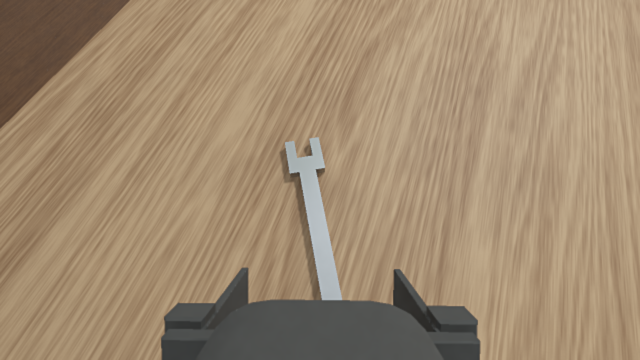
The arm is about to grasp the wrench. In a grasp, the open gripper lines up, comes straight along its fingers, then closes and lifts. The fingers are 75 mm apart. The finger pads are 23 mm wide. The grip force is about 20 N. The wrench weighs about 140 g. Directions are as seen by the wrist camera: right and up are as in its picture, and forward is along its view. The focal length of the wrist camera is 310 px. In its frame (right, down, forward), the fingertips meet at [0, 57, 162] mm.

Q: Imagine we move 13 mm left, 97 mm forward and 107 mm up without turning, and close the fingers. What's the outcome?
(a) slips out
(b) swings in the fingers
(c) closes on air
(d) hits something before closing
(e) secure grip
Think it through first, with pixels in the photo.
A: Open fingertips: [259, 119] and [349, 119]
Their height above the table: 20 mm
Way in: clear.
Between the pads: nothing. They close 12 mm to the side of it.
Answer: c

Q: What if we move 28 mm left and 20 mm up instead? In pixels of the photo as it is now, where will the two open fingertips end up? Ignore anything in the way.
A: [194, 250] and [338, 252]

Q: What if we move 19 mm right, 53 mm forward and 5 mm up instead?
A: [294, 254] and [402, 255]

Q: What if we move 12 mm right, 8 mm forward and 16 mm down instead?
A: [275, 312] and [412, 314]

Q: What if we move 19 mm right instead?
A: [285, 288] and [429, 289]

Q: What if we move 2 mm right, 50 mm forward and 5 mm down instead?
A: [268, 269] and [378, 271]

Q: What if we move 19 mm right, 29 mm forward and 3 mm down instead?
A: [290, 276] and [412, 278]
